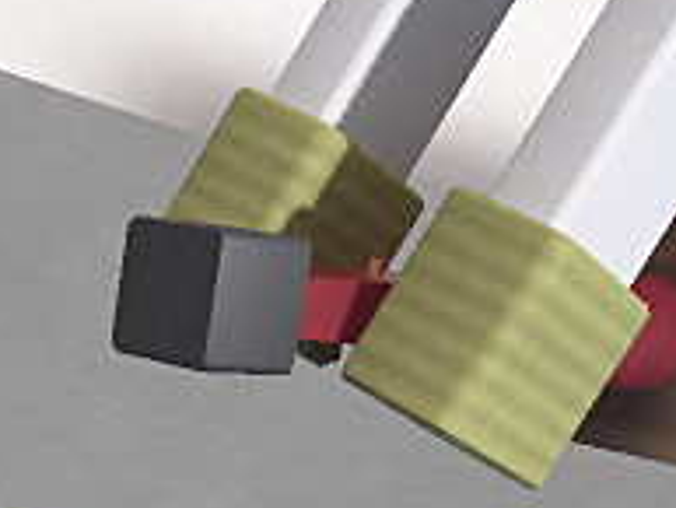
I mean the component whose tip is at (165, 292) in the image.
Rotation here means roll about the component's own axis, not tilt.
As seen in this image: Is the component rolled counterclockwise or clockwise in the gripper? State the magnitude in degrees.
Counterclockwise, 15°
